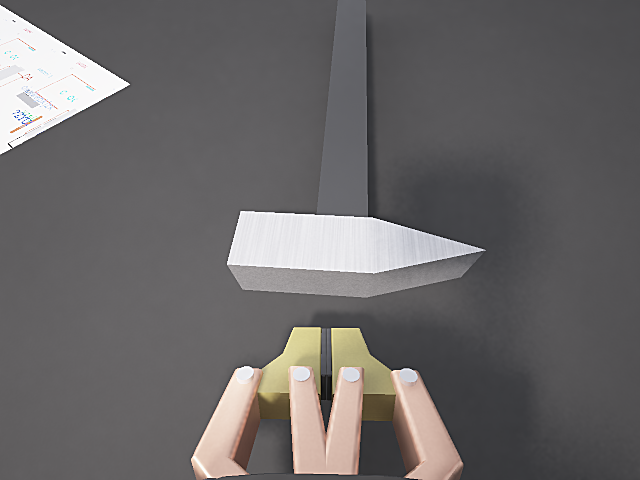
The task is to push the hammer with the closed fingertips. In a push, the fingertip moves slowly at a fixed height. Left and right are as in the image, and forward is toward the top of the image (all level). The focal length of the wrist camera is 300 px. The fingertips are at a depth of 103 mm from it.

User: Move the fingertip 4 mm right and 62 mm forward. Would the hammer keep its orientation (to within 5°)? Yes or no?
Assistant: Yes
